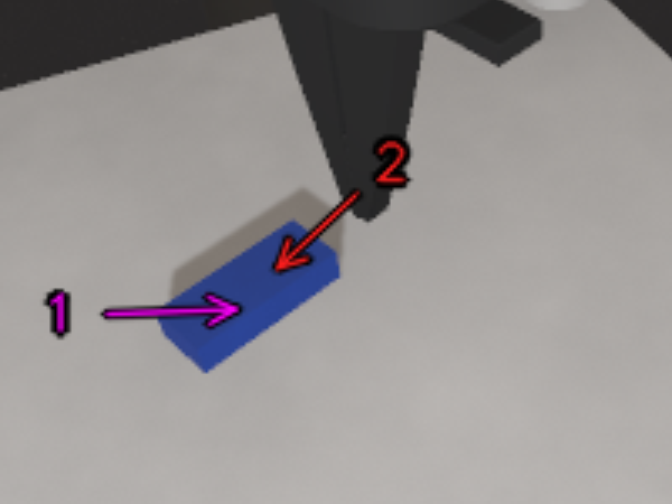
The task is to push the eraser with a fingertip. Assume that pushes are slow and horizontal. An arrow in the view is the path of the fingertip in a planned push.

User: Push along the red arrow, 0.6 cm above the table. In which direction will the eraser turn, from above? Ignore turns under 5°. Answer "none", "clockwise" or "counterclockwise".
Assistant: none
